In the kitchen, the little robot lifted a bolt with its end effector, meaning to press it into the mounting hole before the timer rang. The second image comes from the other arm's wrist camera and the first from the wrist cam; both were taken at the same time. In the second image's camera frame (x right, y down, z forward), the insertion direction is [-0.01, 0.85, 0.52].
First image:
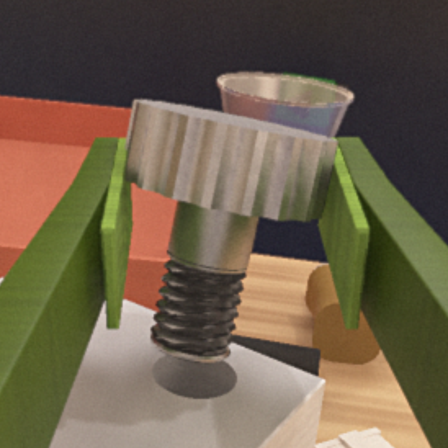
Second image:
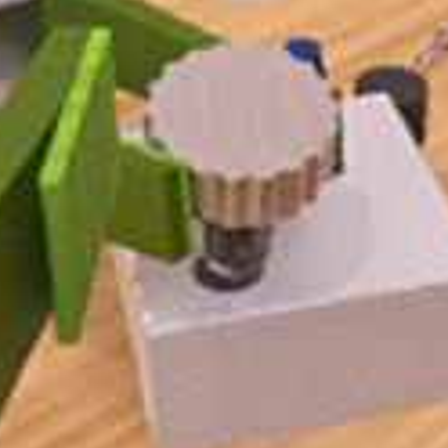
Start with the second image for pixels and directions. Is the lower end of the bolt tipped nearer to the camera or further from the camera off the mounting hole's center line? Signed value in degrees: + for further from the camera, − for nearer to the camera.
11

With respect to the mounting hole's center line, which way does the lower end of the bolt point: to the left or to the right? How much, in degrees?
3° left

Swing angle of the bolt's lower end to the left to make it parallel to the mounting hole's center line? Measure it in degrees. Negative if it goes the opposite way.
-3
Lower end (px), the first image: [189, 347]
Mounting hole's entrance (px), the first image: [194, 373]
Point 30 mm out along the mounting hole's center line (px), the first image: [211, 228]
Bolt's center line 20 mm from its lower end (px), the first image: [210, 246]
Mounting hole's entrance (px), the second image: [228, 268]
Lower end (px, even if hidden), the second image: [235, 248]
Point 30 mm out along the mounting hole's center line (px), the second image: [225, 158]
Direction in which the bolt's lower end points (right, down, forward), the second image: [-0.08, 0.73, 0.68]
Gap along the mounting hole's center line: 5.0 mm
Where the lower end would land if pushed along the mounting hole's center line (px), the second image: [235, 266]
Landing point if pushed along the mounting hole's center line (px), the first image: [186, 370]

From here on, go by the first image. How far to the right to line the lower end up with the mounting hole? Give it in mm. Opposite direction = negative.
1.6
